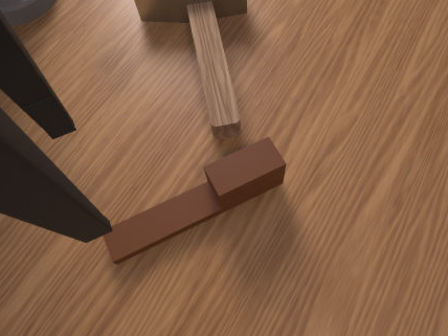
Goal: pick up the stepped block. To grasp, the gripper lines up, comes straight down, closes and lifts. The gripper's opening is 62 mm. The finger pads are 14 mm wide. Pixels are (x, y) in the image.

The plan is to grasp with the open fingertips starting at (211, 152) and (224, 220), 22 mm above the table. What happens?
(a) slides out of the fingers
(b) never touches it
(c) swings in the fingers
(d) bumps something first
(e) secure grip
e
